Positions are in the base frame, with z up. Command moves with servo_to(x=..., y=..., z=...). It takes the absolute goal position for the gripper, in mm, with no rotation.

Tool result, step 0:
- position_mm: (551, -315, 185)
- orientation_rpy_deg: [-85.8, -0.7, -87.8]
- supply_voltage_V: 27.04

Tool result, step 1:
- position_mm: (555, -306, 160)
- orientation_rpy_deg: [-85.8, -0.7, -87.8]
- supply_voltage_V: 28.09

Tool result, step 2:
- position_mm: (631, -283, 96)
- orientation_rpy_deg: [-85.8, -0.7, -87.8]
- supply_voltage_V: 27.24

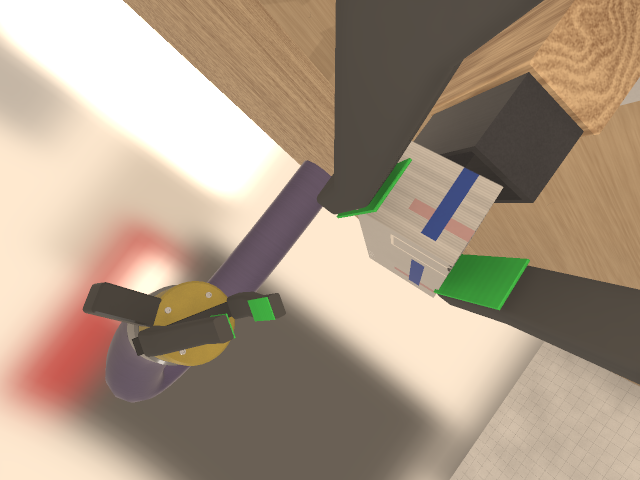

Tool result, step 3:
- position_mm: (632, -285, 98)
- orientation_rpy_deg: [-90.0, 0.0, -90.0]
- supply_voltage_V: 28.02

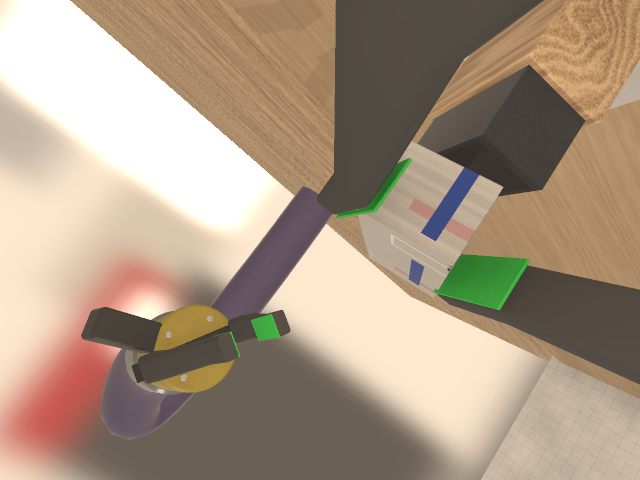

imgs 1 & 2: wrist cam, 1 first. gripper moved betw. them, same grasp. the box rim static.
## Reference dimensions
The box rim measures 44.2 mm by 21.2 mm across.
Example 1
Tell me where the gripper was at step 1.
(555, -306, 160)
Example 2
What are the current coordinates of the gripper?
(632, -285, 98)
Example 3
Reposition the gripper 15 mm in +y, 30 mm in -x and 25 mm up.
servo_to(x=602, y=-270, z=123)
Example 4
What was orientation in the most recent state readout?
[-90.0, 0.0, -90.0]
